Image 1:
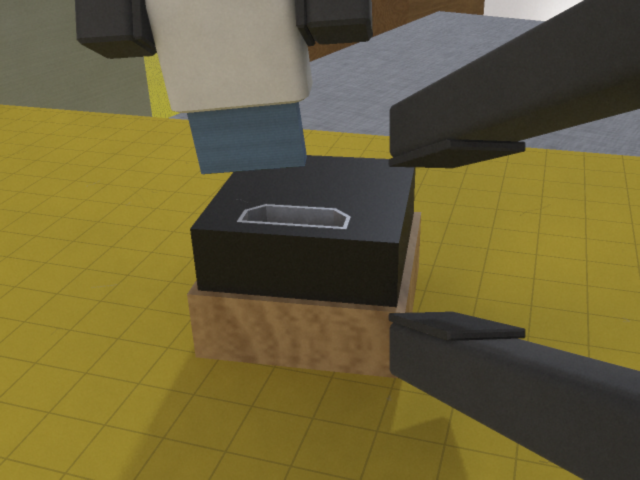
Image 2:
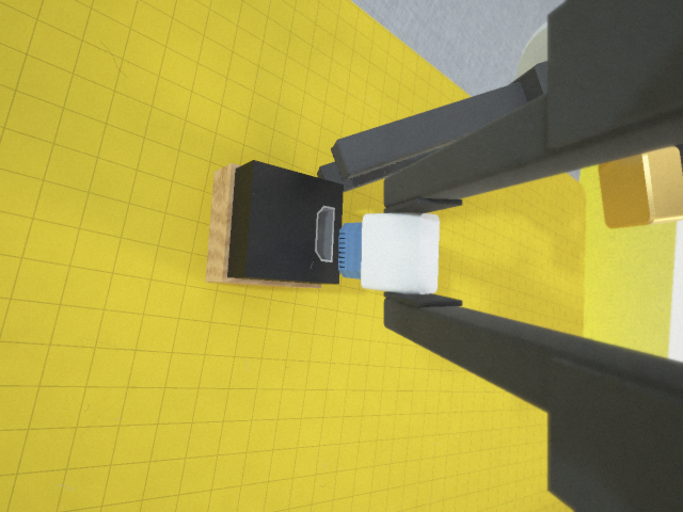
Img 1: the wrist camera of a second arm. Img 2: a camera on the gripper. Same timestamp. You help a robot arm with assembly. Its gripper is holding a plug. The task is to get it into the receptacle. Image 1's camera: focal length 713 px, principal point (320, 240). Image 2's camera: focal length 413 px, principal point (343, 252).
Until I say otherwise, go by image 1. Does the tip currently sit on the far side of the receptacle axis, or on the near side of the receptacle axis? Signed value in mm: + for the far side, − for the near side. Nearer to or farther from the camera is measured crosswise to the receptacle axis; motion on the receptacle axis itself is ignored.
1.0
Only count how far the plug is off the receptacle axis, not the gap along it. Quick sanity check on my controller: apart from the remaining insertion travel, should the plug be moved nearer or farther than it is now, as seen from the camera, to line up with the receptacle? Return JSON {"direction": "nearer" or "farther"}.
{"direction": "nearer"}
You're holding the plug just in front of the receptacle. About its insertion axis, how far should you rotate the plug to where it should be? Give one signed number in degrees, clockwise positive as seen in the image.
+6°
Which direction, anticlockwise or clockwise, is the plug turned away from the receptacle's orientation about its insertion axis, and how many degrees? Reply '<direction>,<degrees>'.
anticlockwise,6
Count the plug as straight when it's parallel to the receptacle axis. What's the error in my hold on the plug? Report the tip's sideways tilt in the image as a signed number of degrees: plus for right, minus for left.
6°
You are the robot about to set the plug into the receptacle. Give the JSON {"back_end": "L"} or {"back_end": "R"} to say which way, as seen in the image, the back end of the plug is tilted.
{"back_end": "L"}
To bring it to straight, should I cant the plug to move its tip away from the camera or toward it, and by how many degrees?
Tip toward the camera, 2°
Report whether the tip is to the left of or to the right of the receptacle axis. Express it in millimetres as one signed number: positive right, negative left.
-8.2
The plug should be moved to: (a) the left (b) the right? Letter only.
b
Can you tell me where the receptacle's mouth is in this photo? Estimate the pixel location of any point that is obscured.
(295, 215)
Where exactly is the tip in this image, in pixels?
(255, 163)
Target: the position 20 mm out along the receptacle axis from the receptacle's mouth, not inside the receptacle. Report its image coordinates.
(291, 131)
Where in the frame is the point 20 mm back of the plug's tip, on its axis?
(238, 74)
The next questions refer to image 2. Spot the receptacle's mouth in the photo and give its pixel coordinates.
(324, 233)
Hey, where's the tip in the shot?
(345, 250)
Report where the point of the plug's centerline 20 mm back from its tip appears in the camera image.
(381, 251)
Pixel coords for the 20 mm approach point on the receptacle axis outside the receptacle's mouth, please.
(354, 228)
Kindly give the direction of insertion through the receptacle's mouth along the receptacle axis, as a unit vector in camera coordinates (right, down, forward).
[-0.64, 0.06, 0.76]
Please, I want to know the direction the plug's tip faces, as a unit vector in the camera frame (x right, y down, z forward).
[-0.69, -0.04, 0.73]
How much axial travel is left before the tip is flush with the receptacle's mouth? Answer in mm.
12.9 mm
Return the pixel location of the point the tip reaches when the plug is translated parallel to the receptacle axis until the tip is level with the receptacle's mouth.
(326, 252)
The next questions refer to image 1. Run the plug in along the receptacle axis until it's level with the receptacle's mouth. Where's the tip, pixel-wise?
(259, 216)
